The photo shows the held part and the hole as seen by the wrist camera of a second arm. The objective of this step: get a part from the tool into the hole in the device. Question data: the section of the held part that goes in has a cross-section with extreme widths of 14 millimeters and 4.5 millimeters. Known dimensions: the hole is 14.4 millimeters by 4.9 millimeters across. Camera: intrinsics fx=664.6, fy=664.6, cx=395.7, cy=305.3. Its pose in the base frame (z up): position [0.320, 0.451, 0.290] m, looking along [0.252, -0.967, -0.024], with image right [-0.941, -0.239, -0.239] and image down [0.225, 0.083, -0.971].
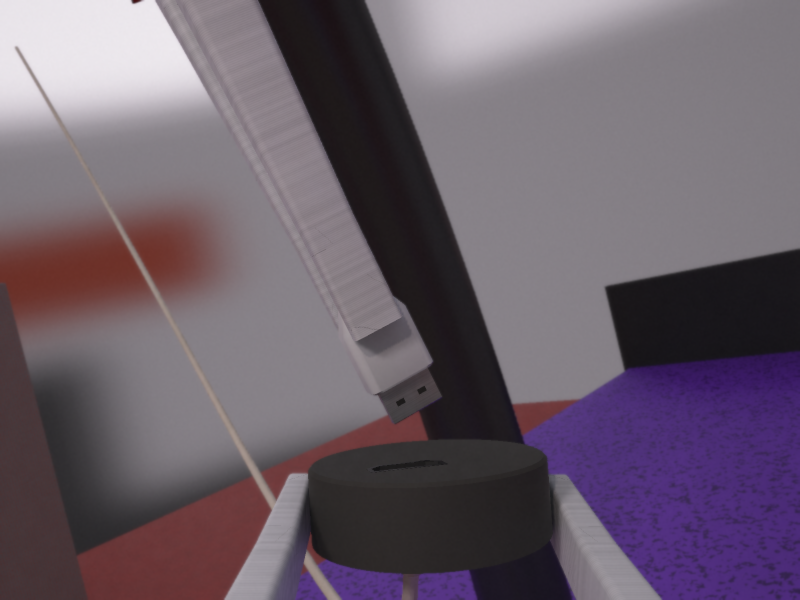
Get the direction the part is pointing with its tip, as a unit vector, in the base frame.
[-0.20, -0.12, -0.97]

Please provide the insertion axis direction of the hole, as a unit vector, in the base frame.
[0.15, 0.12, -0.98]

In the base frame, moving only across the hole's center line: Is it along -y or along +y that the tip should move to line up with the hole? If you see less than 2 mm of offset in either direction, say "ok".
+y

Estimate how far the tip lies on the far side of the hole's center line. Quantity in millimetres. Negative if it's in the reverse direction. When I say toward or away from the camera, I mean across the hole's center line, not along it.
30.1

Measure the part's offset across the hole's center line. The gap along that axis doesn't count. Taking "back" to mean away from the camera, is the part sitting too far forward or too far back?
too far back

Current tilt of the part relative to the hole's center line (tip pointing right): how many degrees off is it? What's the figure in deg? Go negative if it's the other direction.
23

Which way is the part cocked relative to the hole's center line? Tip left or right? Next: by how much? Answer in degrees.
right, 23°

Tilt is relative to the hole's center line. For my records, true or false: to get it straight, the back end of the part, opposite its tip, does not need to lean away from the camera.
False

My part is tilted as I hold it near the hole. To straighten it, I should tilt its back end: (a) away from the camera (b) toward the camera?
a

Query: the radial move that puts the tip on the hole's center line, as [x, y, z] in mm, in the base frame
[-4.4, 29.8, 2.9]

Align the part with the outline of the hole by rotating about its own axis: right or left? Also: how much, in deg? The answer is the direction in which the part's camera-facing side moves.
right, 1°
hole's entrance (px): [405, 465]
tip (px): [416, 410]
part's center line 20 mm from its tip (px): [381, 340]
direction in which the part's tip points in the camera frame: [0.45, 0.89, 0.09]
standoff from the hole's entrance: 8.2 mm
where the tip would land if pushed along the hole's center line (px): [418, 442]
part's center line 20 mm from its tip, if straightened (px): [411, 331]
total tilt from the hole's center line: 24°
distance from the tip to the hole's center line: 30.3 mm
